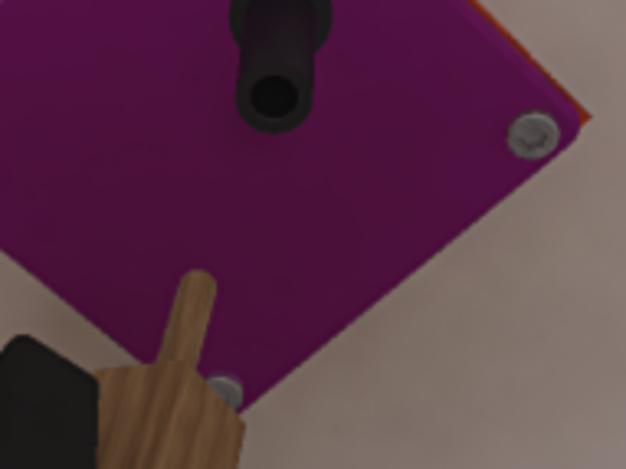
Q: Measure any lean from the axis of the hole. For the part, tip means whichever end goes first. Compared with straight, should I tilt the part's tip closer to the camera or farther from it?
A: Closer to the camera.
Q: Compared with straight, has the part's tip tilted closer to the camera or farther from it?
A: Farther from the camera.
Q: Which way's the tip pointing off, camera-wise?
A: Away from the camera.
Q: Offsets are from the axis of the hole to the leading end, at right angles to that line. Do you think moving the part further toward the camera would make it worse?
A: No
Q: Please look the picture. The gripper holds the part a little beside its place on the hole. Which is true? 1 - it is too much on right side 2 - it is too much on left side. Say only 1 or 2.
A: 2
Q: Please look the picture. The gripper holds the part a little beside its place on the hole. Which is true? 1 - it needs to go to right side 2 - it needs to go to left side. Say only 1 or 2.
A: 1
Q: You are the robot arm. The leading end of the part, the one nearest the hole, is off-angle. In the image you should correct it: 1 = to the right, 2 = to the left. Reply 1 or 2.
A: 2
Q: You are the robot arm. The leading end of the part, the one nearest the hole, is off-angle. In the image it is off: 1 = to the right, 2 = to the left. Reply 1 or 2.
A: 1
